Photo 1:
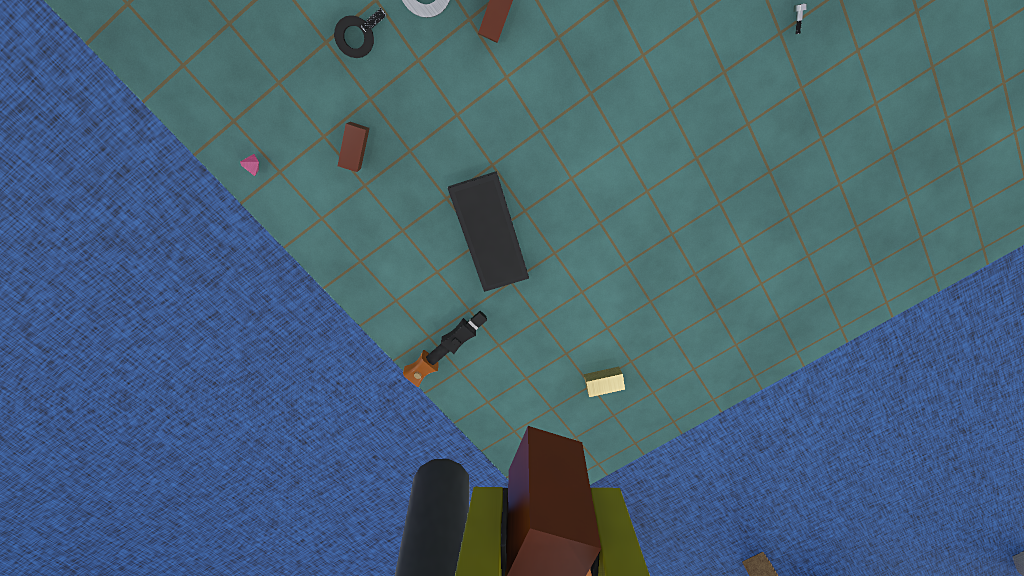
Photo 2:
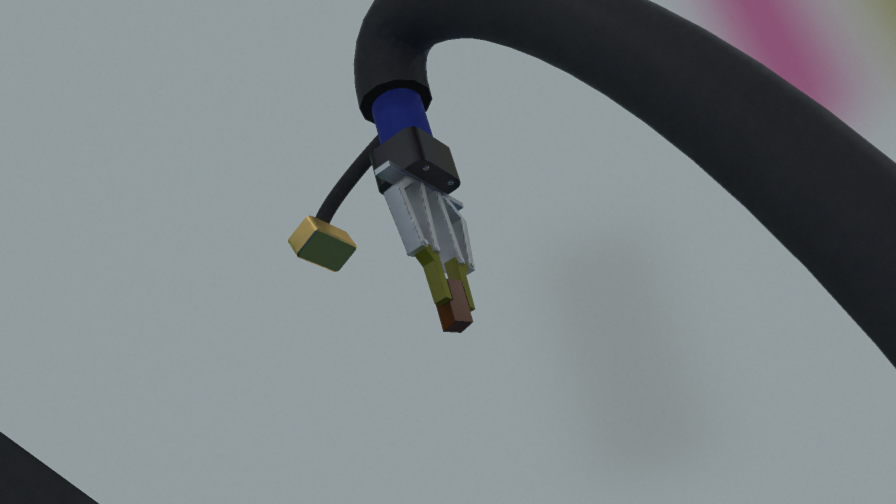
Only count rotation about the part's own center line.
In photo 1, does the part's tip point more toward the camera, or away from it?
away
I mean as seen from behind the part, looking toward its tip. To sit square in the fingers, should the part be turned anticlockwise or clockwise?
anticlockwise
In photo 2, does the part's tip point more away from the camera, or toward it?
toward
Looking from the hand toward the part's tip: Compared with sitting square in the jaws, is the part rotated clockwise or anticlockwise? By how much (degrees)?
clockwise, 20°
